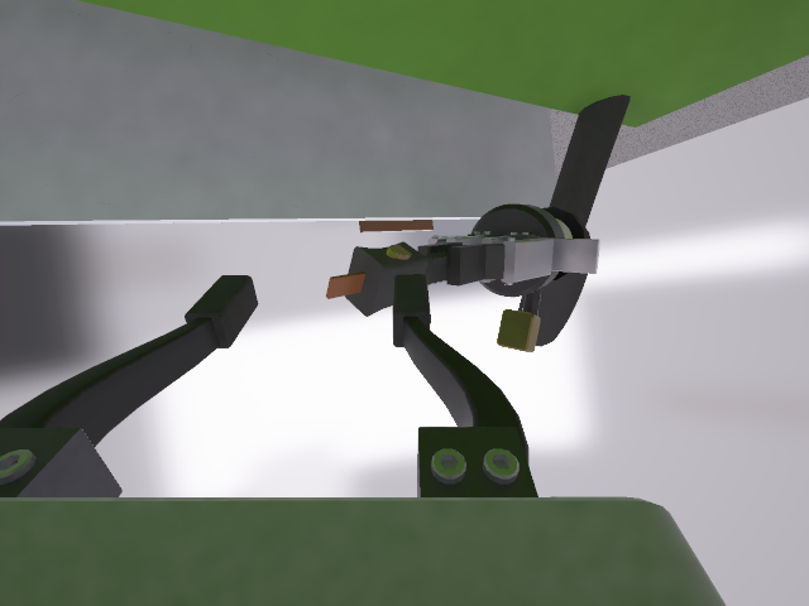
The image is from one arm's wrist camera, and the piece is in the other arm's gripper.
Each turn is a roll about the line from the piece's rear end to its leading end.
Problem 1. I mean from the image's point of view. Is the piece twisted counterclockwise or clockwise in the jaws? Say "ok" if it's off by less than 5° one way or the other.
Clockwise
